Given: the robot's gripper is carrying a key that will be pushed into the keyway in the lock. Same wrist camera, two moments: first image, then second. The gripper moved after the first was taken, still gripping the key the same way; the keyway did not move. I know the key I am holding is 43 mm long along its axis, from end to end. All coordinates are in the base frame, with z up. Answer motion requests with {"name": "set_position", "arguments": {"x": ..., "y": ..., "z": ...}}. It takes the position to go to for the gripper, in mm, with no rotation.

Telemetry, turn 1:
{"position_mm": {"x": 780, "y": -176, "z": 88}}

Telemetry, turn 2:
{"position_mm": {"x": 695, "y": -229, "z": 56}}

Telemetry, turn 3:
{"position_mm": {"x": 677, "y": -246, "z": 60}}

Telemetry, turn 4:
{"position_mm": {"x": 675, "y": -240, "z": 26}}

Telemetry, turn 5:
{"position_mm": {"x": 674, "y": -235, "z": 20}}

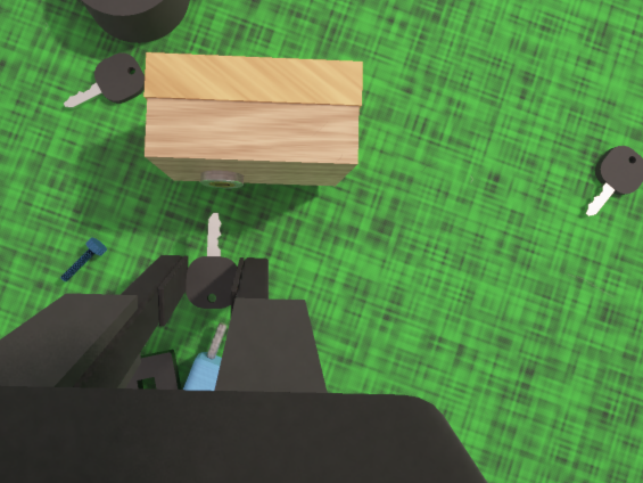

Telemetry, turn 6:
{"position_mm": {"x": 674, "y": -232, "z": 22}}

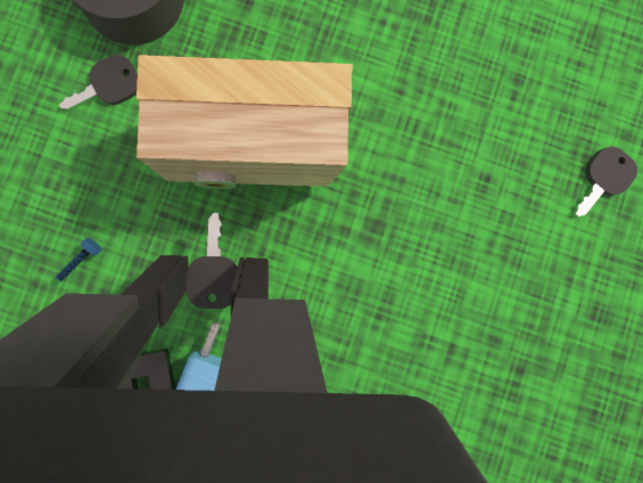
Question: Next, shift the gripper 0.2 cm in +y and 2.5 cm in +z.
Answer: {"name": "set_position", "arguments": {"x": 674, "y": -230, "z": 47}}
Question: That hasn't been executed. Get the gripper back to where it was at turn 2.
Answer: {"name": "set_position", "arguments": {"x": 695, "y": -229, "z": 56}}
